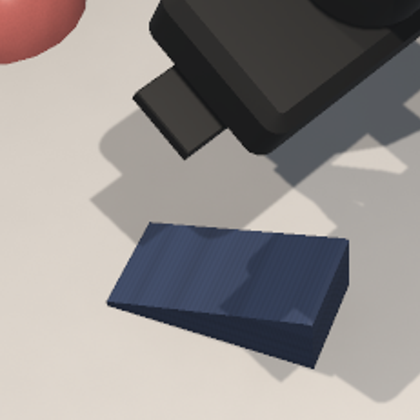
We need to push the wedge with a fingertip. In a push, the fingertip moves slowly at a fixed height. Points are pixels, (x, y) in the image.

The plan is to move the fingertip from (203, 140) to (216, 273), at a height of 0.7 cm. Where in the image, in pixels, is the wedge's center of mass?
(254, 288)

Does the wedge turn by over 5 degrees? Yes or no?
Yes
